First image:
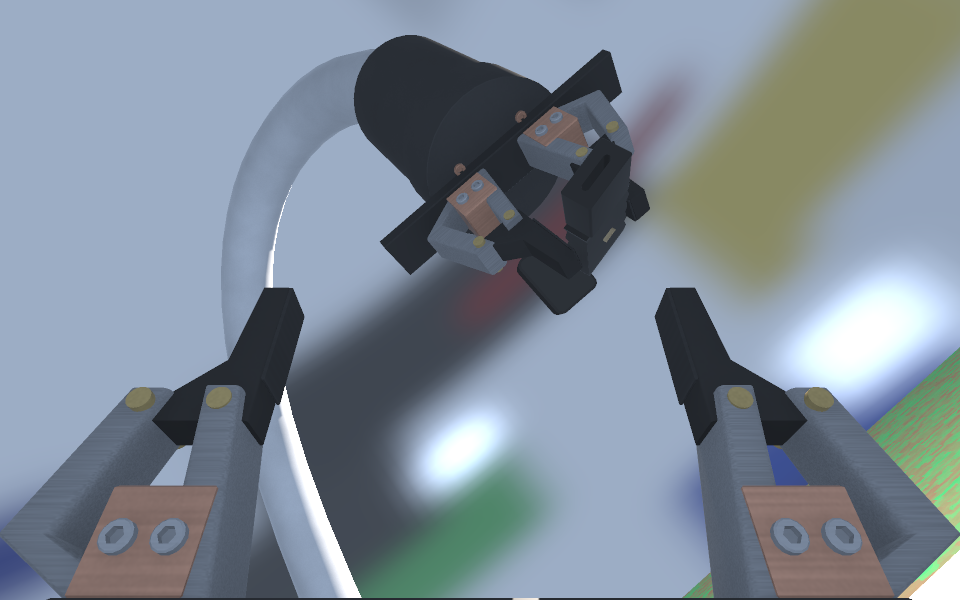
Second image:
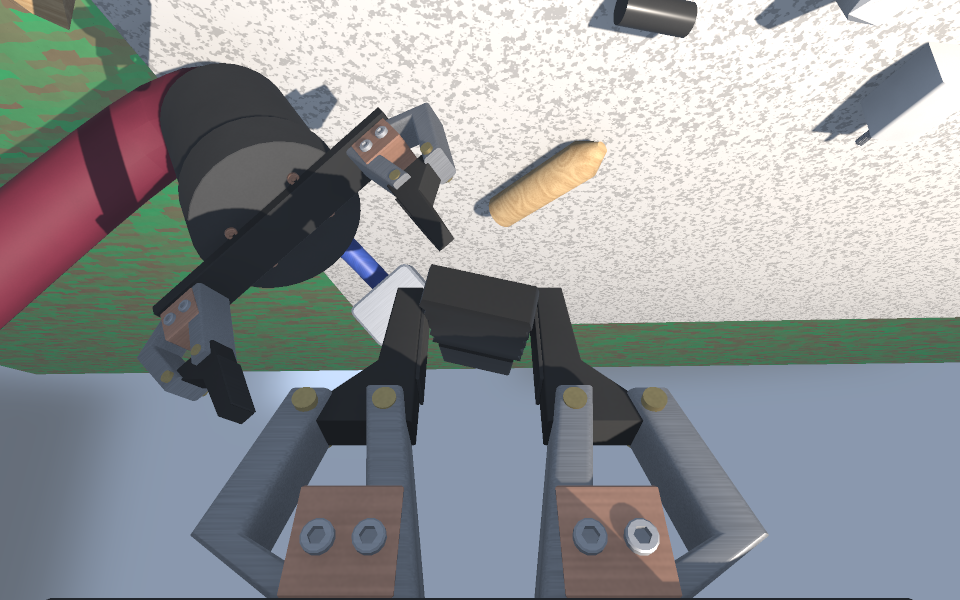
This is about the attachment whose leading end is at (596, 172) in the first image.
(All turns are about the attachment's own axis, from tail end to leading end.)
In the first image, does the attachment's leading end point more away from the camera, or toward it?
Toward
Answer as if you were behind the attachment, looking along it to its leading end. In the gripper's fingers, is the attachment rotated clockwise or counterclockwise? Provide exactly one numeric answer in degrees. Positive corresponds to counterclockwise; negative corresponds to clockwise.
-13
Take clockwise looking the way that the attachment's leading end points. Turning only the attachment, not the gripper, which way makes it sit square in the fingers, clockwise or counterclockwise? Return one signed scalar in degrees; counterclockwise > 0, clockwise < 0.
13
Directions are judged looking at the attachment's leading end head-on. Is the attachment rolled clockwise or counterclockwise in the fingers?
Counterclockwise
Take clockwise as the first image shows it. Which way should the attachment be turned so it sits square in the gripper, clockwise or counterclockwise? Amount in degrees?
Clockwise, 13°
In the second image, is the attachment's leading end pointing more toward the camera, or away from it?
Away
